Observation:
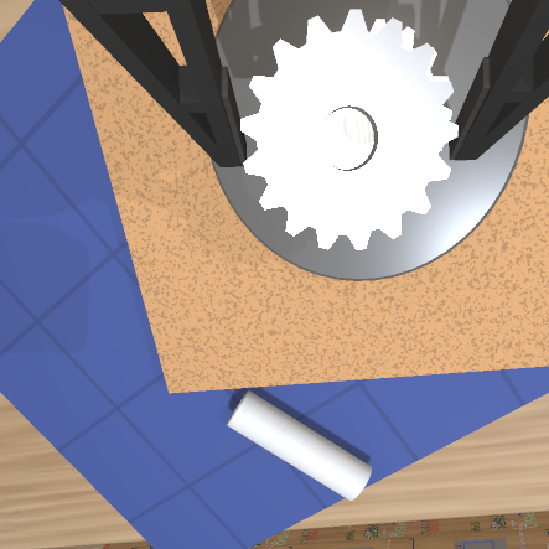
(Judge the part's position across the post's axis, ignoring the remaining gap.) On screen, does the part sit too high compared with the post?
No

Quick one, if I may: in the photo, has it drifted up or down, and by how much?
Down, 2.6 mm

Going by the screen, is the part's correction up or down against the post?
The correction is up on the screen.

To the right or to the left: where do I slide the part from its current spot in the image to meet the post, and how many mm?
To the right, 1.9 mm

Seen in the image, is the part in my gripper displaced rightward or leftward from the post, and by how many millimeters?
Leftward, 1.9 mm

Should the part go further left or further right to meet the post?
right

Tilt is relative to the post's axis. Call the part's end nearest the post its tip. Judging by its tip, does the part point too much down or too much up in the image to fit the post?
down

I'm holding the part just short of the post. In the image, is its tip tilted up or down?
Down

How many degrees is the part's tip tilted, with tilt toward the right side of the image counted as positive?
-8°
